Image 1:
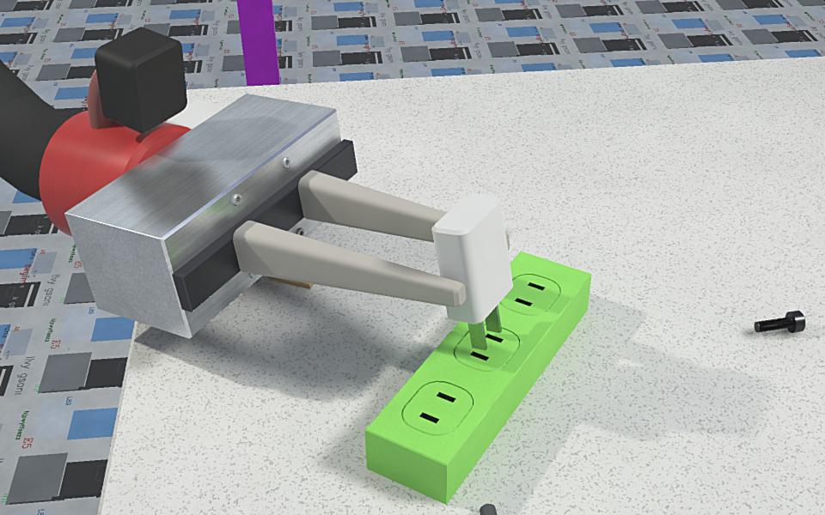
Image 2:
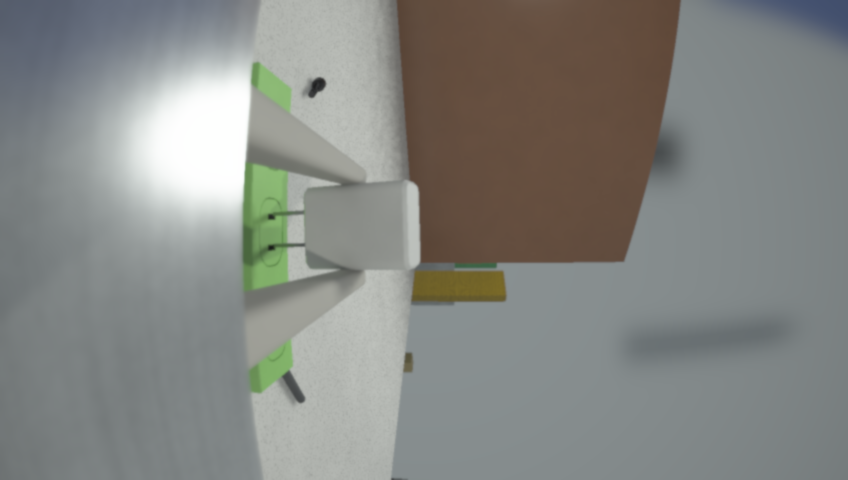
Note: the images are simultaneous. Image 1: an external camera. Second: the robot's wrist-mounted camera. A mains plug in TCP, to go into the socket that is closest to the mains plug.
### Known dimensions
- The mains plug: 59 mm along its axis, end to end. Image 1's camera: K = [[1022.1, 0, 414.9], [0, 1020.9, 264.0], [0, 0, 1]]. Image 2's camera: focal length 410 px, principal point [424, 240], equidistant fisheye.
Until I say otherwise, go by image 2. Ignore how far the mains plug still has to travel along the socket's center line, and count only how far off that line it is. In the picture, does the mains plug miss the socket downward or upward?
It misses upward in the picture.

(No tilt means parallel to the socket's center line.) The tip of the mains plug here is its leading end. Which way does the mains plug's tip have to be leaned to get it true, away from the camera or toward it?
Toward

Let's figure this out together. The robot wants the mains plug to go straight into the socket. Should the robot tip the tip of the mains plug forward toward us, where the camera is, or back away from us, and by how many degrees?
Forward toward us, 12 degrees.
